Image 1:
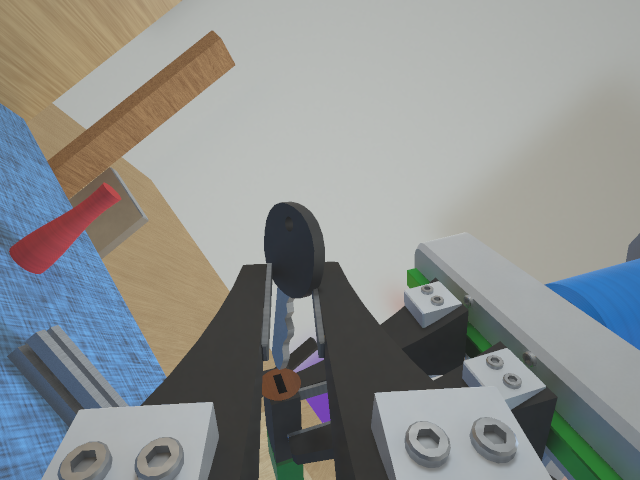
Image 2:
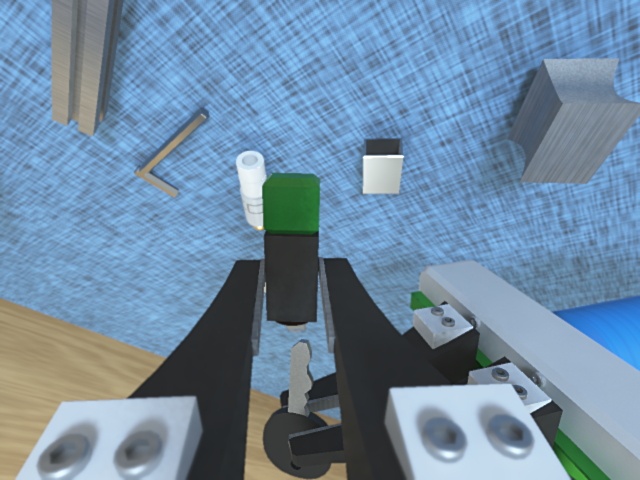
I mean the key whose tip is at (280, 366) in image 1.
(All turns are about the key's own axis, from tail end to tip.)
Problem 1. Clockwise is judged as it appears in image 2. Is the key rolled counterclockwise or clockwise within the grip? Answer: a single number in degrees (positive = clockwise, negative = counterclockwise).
31
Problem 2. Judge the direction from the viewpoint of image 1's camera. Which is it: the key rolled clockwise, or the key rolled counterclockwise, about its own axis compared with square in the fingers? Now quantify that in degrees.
31 degrees counterclockwise
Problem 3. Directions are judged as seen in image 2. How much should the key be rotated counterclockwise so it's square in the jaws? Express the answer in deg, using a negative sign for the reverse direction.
31
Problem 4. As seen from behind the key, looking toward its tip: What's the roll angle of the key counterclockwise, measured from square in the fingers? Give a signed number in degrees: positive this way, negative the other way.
31
